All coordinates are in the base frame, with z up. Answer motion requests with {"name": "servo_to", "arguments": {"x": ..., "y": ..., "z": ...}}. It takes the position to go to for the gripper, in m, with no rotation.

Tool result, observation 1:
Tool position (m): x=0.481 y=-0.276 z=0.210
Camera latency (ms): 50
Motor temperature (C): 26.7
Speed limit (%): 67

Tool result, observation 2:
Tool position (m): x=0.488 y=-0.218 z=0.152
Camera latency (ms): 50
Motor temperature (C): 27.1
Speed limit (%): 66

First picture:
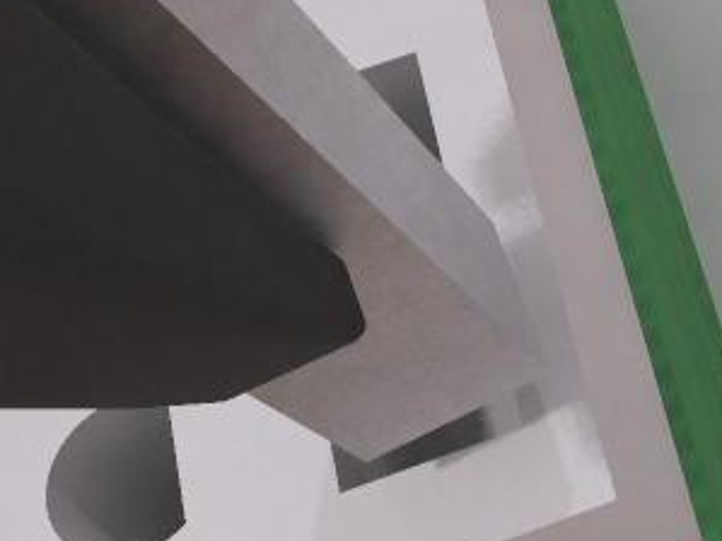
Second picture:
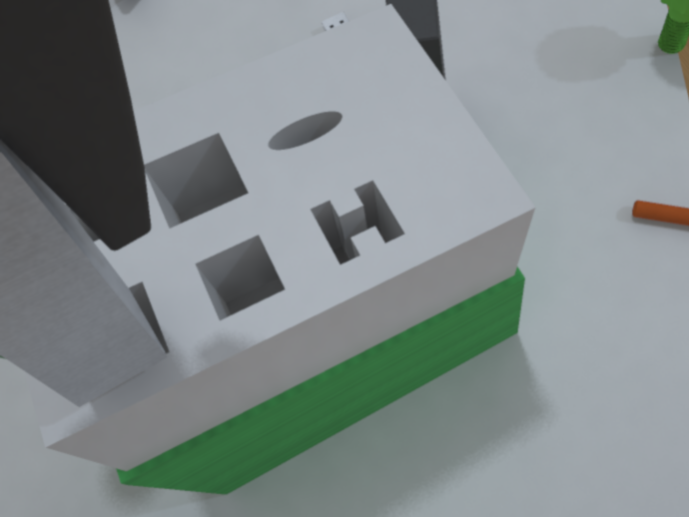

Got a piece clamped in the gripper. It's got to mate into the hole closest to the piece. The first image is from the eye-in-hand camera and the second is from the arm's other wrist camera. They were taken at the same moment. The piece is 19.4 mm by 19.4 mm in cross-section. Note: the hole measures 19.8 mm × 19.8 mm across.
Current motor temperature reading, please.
27.1 C
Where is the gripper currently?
x=0.488 y=-0.218 z=0.152
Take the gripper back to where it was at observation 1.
{"name": "servo_to", "arguments": {"x": 0.481, "y": -0.276, "z": 0.210}}
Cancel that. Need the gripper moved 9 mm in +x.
{"name": "servo_to", "arguments": {"x": 0.497, "y": -0.218, "z": 0.152}}
